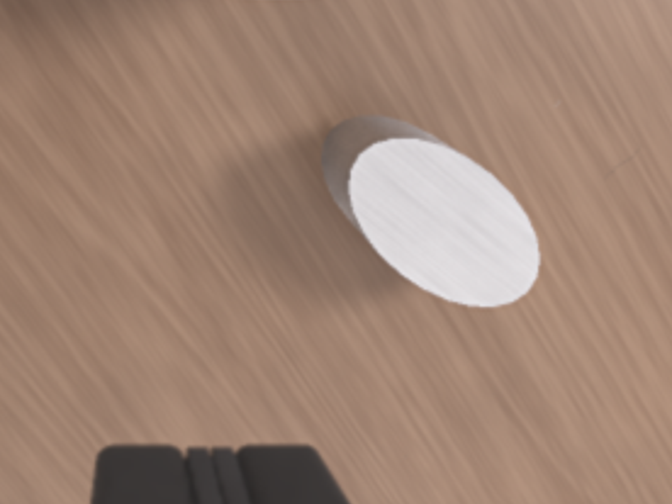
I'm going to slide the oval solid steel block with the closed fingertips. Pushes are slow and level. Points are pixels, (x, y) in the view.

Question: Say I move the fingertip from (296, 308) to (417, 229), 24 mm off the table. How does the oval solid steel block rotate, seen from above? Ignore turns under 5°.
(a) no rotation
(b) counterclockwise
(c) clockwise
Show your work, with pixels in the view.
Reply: In the view, it goes mostly right.
The center of mass is at (426, 208). Projected to the push's height, it's at (436, 216).
The push's line passes through the center of mass.
Pushing right, through the center of mass, slides it with almost no turn.
Answer: a
